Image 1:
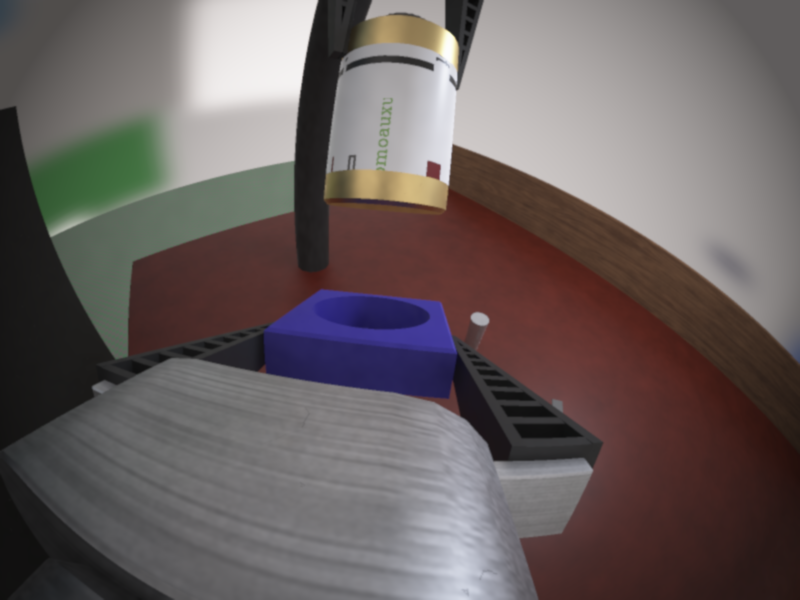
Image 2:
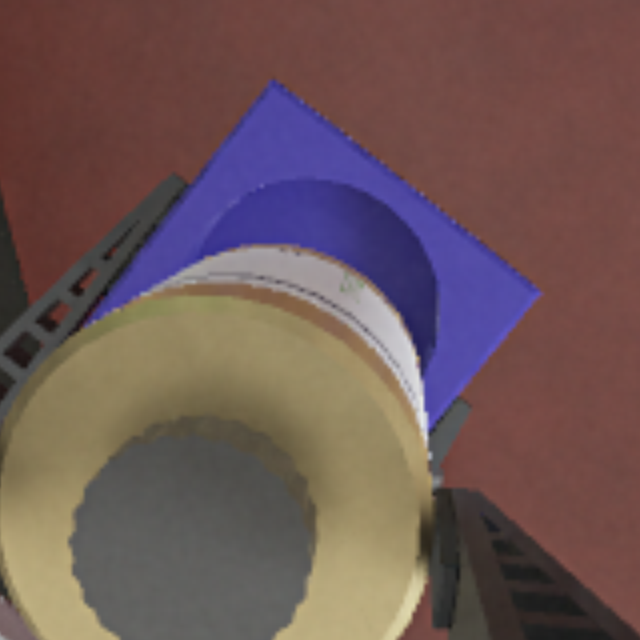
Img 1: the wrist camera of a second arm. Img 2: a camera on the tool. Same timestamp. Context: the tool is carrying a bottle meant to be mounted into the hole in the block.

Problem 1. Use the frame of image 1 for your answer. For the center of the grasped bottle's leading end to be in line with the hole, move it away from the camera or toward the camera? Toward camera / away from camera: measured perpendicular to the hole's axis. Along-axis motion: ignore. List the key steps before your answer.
Leading end at (384, 208), hole at (371, 309)
Gap along the axis ≈ 54.3 mm
Pushed straight in, it lands at (375, 315)
Its miss has a component of 4.9 px toward the camera
Scale that way ≈ 0.52 px/mm
Offset = 4.9 / 0.52 = 9.4 mm
Answer: away
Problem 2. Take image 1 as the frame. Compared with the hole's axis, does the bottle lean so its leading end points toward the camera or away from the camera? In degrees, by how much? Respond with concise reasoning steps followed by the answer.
Leading end at (384, 208)
50 mm back along its center line: (394, 112)
If it were straight, that would be at (394, 112)
The difference has a component of 0.1 px away from the camera
At about 0.65 px/mm, that's 0.1 / 0.65 = 0.2 mm
Its rear end leans asin(0.2 / 50) = 0° that way
Answer: 0°
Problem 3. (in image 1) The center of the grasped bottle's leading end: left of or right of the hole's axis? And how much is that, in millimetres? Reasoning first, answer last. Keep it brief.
Leading end at (384, 208), hole at (371, 309)
Gap along the axis ≈ 54.3 mm
Pushed straight in, it lands at (375, 315)
Its miss has a component of 4.1 px right
Scale that way ≈ 1.88 px/mm
Offset = 4.1 / 1.88 = 2.2 mm
Answer: right, 2.2 mm
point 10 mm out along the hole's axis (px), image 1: (372, 292)
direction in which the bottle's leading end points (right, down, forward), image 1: [-0.09, 0.97, 0.23]
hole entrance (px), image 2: (307, 311)
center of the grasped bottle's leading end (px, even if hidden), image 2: (272, 392)
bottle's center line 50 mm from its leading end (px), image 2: (242, 450)
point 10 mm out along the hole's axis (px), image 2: (304, 317)
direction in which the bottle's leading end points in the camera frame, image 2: [0.03, -0.16, 0.99]
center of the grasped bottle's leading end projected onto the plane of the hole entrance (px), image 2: (294, 349)
